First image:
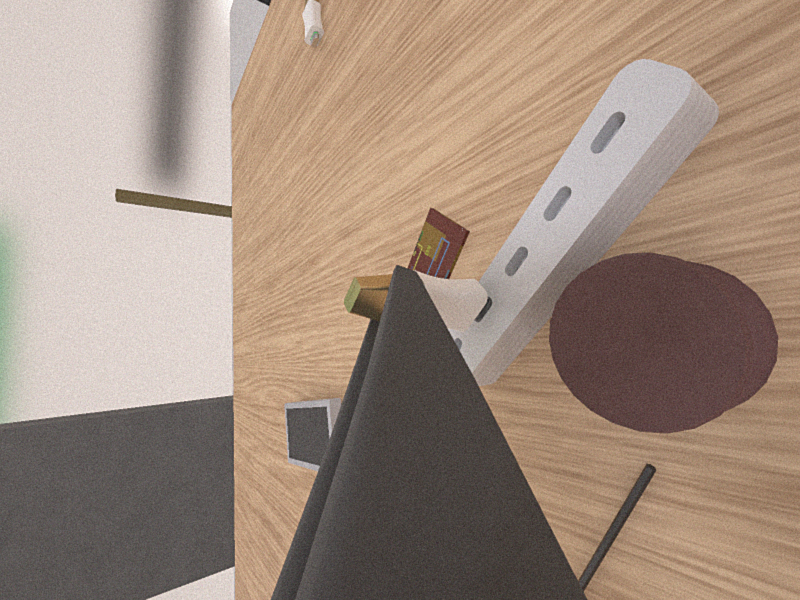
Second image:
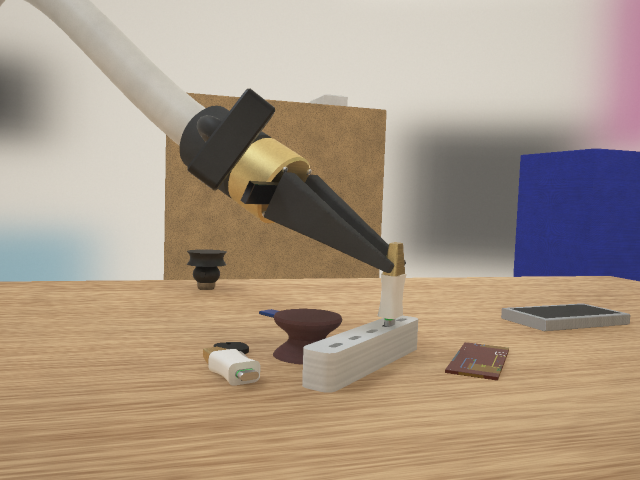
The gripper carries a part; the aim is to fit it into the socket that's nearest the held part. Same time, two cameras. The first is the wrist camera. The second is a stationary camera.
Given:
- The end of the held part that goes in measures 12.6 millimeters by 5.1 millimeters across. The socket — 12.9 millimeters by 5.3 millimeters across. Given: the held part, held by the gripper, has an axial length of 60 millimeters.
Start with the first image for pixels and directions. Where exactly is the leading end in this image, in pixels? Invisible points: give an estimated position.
(479, 306)
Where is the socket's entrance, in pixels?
(482, 309)
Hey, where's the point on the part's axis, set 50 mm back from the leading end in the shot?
(377, 297)
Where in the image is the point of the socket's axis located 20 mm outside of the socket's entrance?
(447, 309)
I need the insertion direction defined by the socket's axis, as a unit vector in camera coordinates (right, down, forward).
[0.82, 0.02, 0.58]
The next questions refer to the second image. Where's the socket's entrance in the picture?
(387, 325)
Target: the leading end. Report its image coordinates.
(389, 324)
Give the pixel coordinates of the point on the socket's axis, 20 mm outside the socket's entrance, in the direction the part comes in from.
(388, 297)
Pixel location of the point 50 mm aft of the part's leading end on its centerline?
(395, 257)
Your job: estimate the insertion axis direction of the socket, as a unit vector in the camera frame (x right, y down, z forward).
[-0.04, 1.00, 0.07]
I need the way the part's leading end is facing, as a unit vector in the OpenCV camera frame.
[-0.07, 0.99, 0.13]
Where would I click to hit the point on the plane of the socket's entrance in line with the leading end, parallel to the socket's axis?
(389, 325)
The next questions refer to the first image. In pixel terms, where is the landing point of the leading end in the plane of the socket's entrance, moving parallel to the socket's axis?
(480, 306)
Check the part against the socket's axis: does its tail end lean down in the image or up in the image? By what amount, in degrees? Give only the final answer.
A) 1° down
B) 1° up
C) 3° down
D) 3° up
D
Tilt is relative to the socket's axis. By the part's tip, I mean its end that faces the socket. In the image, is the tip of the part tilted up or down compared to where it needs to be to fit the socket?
down
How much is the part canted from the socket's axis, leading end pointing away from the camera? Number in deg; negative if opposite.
-1
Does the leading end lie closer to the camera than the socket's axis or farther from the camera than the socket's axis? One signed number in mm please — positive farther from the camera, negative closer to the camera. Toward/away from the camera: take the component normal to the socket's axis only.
1.1
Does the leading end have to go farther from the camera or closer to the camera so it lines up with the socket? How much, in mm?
closer, 1.1 mm
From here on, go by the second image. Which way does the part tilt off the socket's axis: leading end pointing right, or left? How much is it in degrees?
left, 2°
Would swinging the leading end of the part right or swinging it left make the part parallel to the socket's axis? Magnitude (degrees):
right, 2°
